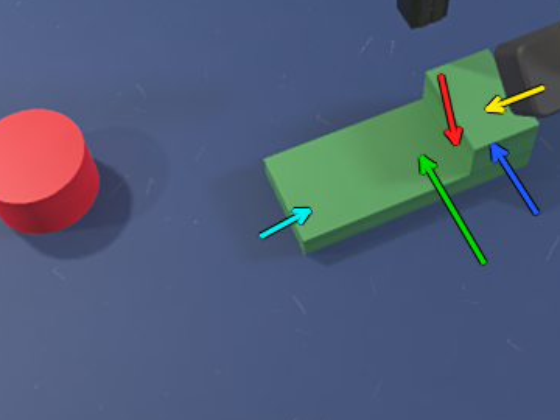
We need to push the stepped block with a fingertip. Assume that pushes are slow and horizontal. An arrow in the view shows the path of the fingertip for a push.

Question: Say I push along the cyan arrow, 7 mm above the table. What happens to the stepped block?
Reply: It slides along with almost no turn.
